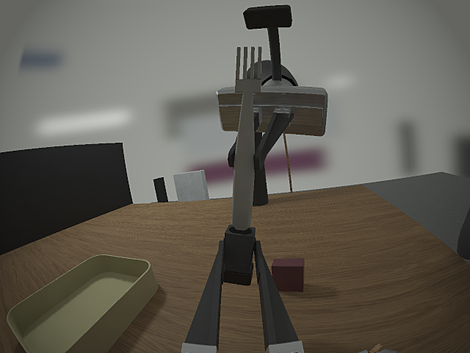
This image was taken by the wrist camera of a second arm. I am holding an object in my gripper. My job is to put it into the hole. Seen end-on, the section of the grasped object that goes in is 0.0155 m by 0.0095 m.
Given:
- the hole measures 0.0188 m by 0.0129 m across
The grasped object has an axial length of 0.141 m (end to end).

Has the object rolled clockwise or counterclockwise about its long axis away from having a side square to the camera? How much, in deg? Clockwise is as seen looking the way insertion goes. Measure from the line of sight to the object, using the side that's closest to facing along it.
Clockwise, 8°
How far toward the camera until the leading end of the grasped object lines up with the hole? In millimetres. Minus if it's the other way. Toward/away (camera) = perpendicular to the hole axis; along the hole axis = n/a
0
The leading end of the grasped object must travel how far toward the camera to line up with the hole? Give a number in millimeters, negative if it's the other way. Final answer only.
0
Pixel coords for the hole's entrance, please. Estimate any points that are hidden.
(240, 230)
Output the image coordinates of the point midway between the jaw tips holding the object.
(243, 164)
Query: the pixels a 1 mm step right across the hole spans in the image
1.3
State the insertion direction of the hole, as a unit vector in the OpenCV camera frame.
[-0.04, 0.98, 0.18]
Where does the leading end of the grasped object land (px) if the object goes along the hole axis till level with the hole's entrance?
(240, 230)
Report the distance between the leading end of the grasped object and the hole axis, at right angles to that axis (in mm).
0 mm
